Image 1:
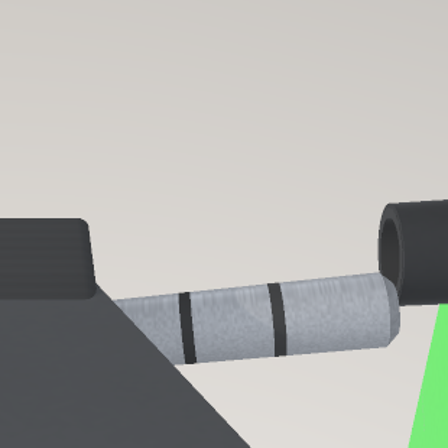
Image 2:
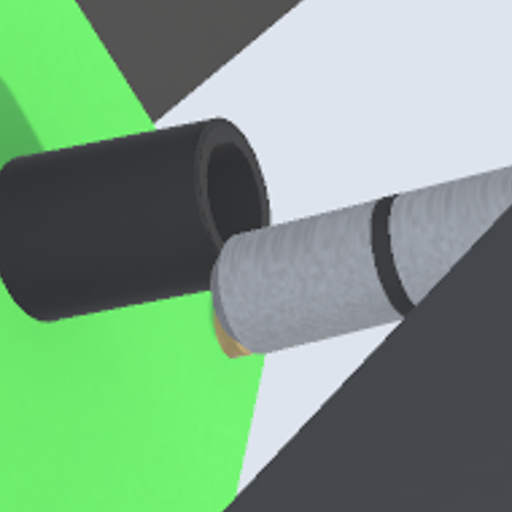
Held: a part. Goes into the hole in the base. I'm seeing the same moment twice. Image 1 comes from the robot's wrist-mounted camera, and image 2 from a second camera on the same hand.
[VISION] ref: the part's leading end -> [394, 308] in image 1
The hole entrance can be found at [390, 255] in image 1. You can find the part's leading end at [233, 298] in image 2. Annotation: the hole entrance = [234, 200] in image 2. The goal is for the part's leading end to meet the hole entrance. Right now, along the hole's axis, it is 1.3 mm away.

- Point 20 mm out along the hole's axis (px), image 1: [164, 267]
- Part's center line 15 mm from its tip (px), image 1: [211, 325]
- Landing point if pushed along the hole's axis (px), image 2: [209, 303]
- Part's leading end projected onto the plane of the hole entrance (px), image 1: [410, 307]

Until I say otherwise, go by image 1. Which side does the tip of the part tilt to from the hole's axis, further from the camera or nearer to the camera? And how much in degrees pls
Nearer, 3°

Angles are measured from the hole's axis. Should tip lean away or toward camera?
away

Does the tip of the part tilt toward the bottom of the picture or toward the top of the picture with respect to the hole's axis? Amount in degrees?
Up, 3°

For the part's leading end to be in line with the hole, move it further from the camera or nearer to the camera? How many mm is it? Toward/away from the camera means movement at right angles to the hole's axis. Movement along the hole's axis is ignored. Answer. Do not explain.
Further, 5.8 mm

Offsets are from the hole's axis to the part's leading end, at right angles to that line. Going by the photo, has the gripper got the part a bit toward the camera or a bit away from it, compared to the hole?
A bit toward the camera, 5.8 mm.

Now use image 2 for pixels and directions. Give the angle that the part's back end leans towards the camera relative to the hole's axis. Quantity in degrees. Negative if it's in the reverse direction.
+3
